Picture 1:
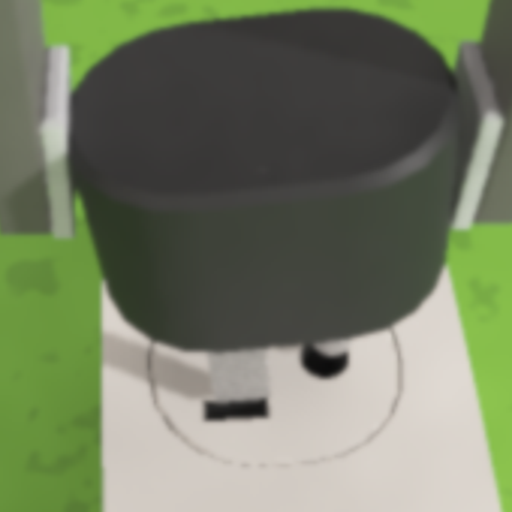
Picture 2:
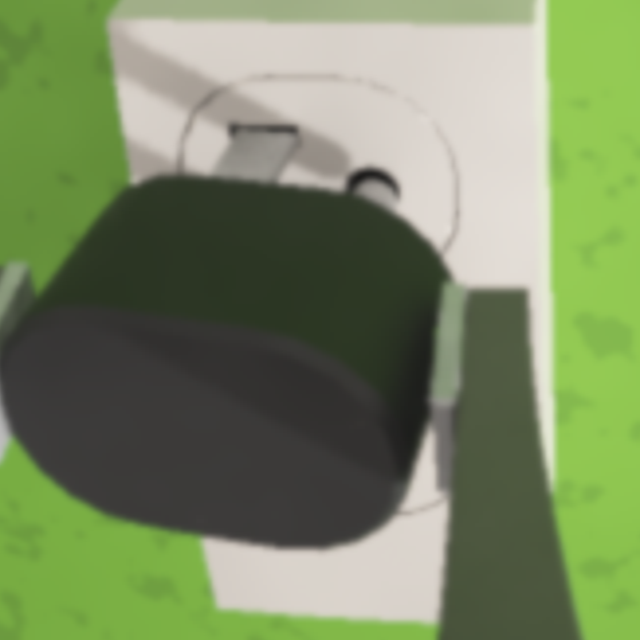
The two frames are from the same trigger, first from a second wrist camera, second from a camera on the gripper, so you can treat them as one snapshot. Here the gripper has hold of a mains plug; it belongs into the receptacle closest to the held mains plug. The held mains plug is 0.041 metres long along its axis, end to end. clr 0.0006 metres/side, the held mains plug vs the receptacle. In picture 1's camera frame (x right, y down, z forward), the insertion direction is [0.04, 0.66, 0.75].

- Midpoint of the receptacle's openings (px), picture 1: (275, 360)
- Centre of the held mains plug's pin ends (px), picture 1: (283, 345)
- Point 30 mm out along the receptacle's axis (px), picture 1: (289, 195)
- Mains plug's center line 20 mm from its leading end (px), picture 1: (273, 238)
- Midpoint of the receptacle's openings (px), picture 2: (317, 189)
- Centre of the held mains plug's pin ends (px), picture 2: (321, 193)
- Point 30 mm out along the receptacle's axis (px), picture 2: (260, 365)
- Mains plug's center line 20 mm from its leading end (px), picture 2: (264, 302)
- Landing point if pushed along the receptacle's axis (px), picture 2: (324, 183)
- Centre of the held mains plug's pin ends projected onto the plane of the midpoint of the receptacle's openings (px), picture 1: (282, 354)

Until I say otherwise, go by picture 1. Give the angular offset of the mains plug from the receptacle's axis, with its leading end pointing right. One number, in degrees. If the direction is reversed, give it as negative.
6

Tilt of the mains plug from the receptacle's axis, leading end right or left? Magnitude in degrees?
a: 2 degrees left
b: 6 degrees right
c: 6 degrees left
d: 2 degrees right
b

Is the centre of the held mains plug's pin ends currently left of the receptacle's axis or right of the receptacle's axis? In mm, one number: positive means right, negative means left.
0.7

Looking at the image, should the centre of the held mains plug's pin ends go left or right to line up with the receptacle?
Left

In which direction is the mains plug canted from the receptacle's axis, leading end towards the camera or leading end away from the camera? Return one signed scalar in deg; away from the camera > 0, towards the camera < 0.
0
